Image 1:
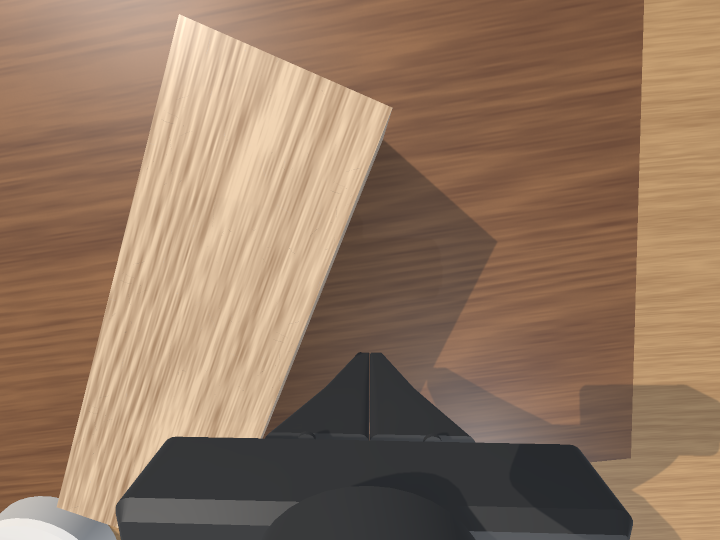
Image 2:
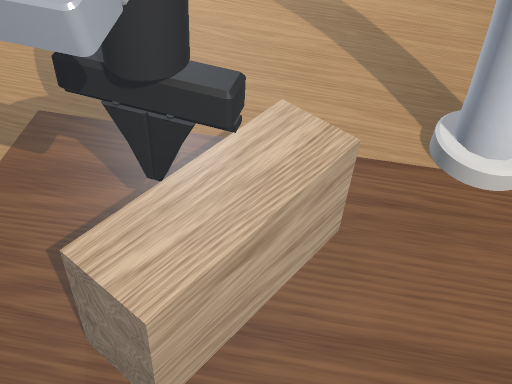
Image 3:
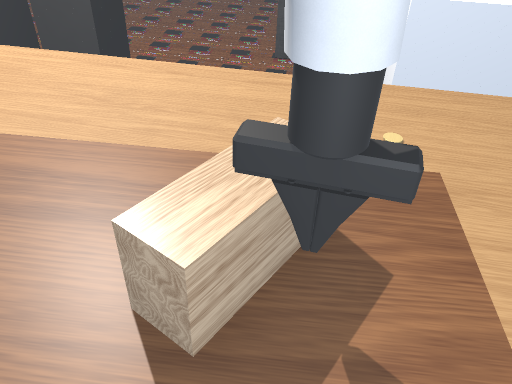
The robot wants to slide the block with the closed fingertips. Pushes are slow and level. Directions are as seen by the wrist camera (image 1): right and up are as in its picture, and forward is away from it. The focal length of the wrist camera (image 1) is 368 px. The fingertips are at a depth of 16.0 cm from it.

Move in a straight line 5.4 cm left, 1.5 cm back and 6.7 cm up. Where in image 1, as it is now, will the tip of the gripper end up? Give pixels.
(233, 205)

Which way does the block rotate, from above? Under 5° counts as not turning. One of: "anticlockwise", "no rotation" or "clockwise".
anticlockwise

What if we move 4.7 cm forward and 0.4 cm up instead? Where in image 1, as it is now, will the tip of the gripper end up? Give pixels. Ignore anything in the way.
(367, 335)

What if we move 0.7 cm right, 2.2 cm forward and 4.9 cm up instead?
(382, 255)

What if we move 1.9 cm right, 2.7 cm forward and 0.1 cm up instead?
(404, 348)

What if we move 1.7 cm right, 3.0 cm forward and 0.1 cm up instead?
(401, 348)

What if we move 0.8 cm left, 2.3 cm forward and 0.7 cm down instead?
(352, 366)

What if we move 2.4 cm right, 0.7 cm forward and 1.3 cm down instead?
(423, 389)

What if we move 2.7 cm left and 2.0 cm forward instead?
(313, 354)

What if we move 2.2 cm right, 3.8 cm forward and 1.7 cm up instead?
(407, 315)
